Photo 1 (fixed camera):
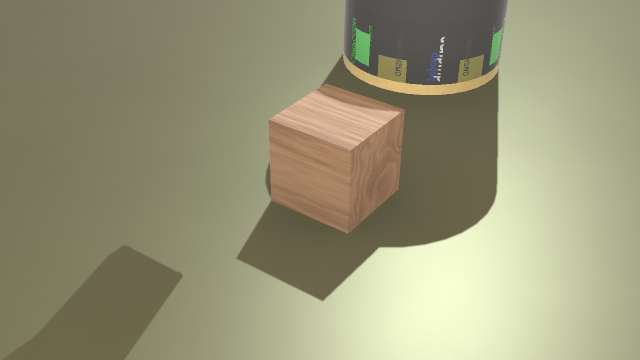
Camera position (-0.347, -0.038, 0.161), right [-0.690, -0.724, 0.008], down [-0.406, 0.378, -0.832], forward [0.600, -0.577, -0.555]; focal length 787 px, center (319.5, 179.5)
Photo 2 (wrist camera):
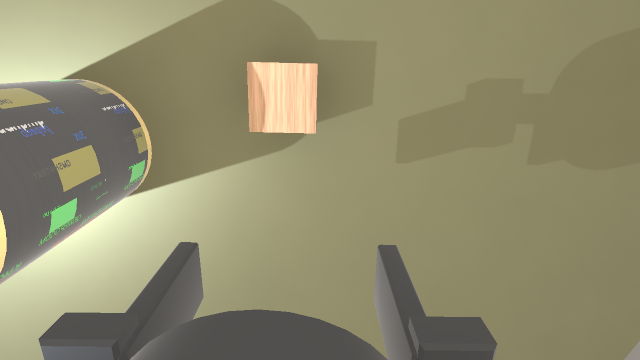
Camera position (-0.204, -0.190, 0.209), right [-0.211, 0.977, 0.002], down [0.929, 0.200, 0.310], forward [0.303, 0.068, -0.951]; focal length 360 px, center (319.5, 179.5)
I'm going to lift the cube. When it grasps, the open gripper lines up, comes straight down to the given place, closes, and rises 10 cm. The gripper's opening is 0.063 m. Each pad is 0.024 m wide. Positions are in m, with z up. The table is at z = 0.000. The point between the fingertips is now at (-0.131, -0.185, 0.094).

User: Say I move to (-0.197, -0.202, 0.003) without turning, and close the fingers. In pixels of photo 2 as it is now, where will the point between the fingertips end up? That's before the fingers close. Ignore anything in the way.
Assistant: (293, 70)

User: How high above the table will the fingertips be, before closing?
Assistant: 0.003 m

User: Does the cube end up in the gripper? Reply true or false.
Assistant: true
